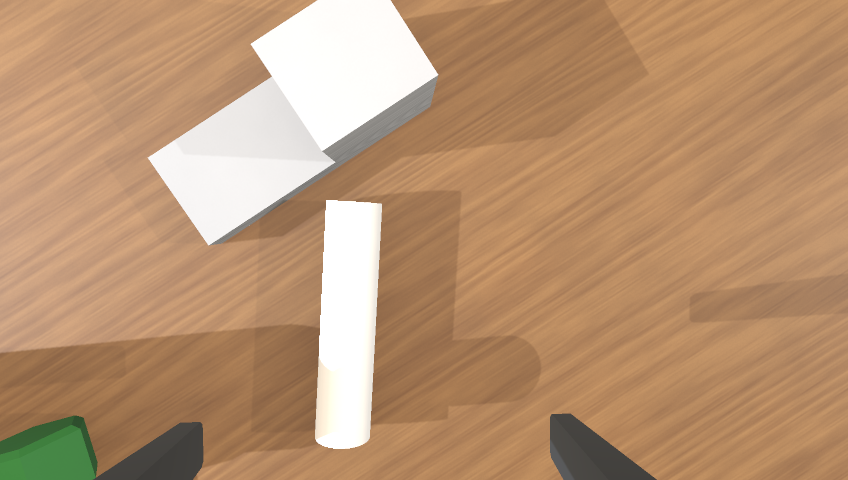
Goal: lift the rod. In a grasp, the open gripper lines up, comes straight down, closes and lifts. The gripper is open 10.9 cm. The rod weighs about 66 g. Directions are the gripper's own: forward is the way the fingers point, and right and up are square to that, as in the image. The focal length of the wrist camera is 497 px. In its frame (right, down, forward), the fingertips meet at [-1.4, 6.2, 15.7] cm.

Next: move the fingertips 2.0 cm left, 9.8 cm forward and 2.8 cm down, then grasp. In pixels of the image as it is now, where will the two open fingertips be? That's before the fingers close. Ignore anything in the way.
[241, 409] and [454, 405]

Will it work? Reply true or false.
true

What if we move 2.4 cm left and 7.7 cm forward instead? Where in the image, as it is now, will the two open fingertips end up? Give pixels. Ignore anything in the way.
[217, 367] and [452, 363]

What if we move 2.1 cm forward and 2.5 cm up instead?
[225, 344] and [532, 339]
